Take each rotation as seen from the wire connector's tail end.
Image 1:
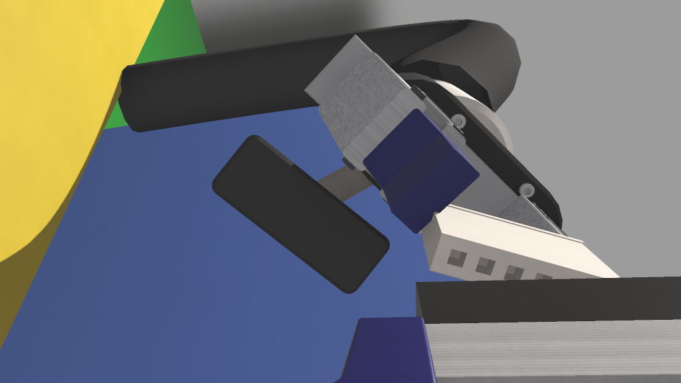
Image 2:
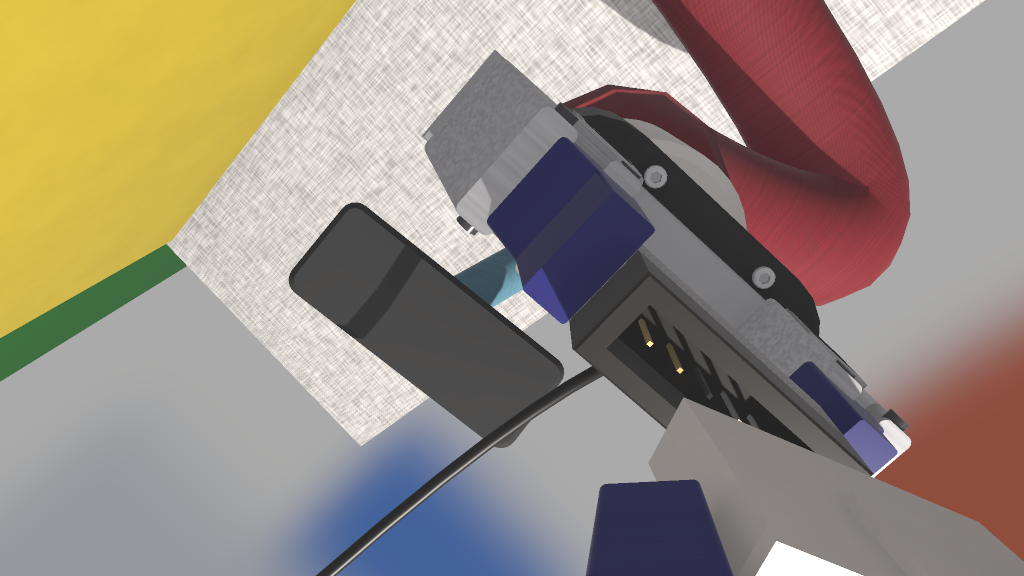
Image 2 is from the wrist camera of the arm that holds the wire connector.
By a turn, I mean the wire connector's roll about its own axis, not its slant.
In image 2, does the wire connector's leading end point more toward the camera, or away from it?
away

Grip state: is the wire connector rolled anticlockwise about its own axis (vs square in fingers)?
no

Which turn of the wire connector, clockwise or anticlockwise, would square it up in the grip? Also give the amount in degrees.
29° anticlockwise
